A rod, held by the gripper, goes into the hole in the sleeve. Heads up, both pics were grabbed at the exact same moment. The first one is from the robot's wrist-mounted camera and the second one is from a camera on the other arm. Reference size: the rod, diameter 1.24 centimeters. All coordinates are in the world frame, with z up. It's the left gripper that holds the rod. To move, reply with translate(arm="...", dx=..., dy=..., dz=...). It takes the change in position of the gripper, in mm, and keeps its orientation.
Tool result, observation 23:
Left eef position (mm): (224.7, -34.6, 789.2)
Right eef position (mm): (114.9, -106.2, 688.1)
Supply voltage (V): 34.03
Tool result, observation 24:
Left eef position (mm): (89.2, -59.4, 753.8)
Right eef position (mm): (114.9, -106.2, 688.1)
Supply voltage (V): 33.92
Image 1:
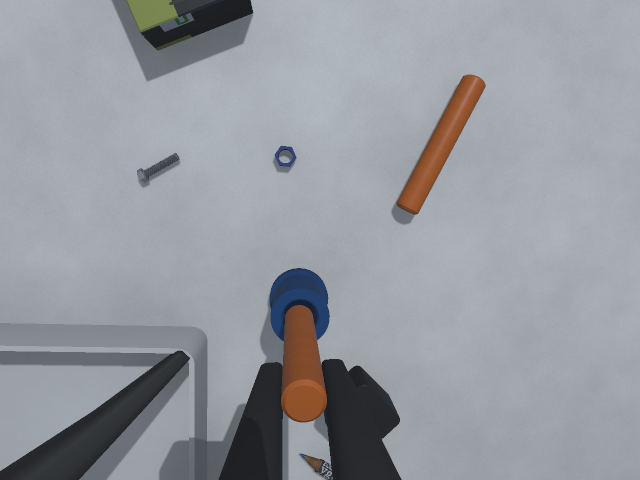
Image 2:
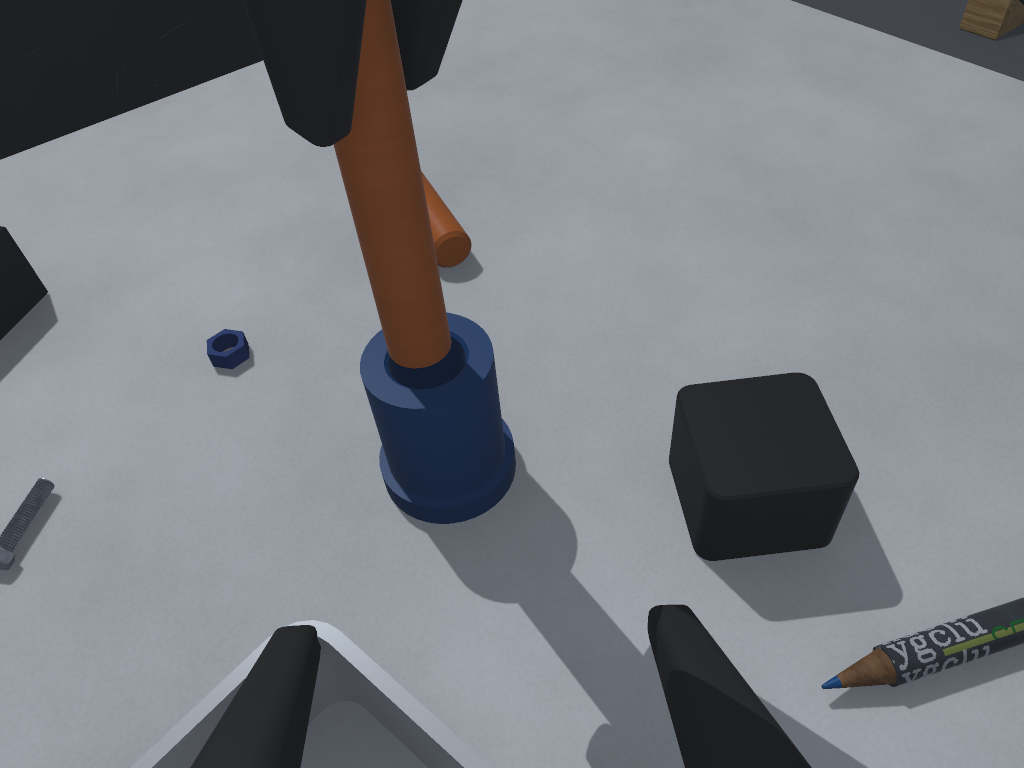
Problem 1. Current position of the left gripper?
(89.2, -59.4, 753.8)
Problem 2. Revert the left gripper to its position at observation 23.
translate(arm="left", dx=135.5, dy=24.8, dz=35.4)
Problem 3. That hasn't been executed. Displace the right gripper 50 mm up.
translate(arm="right", dx=0.0, dy=0.0, dz=50.0)
